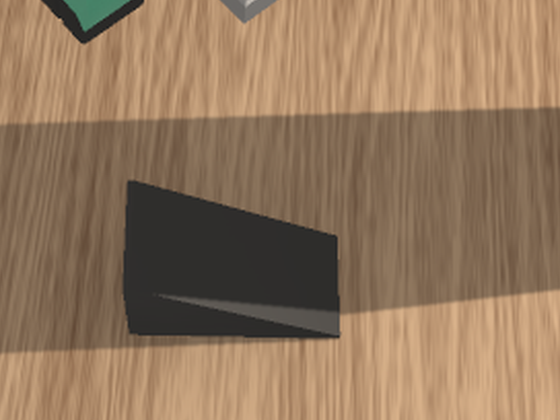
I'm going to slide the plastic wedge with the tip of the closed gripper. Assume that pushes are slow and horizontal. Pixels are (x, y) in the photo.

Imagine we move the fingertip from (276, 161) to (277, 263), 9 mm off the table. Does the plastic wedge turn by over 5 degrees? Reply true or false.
true
